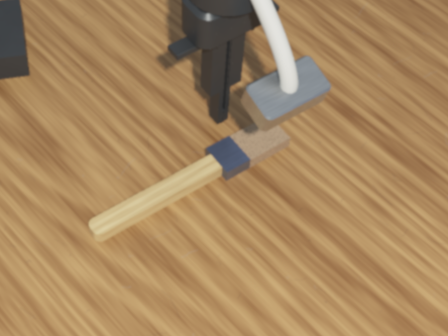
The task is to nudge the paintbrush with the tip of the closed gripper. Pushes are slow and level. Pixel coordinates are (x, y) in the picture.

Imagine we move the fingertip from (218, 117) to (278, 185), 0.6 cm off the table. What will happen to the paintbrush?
It slides, and turns clockwise by about 35° (seen from above).
